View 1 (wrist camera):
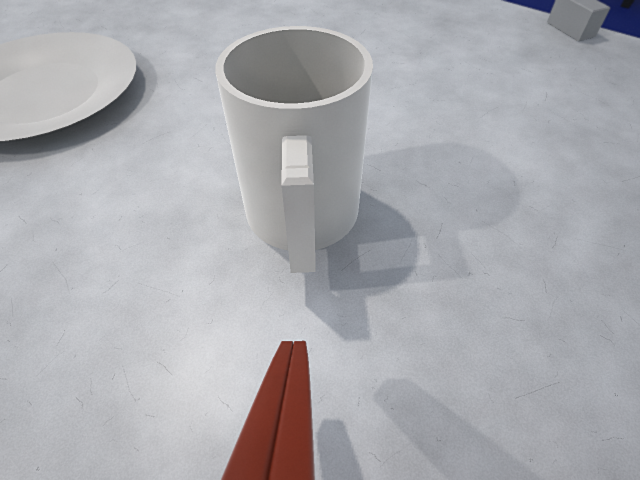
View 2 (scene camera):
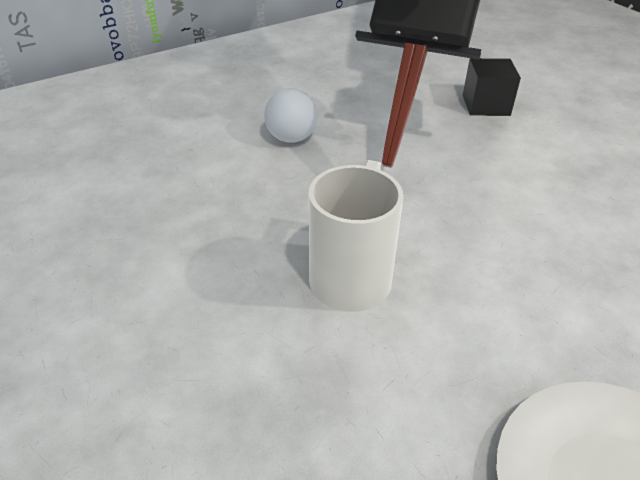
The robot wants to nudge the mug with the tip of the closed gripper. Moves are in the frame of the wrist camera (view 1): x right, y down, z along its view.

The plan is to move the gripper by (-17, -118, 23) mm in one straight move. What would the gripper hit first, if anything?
The mug

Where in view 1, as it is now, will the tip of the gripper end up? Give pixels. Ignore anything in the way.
(258, 61)

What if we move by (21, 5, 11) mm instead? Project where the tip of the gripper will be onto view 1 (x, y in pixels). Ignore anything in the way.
(349, 360)

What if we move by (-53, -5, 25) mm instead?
(174, 326)

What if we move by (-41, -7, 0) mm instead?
(181, 336)

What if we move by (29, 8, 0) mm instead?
(372, 376)

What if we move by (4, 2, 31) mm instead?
(306, 340)

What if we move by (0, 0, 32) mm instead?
(298, 334)

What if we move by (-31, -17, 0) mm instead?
(209, 308)

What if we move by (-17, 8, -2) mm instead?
(248, 377)
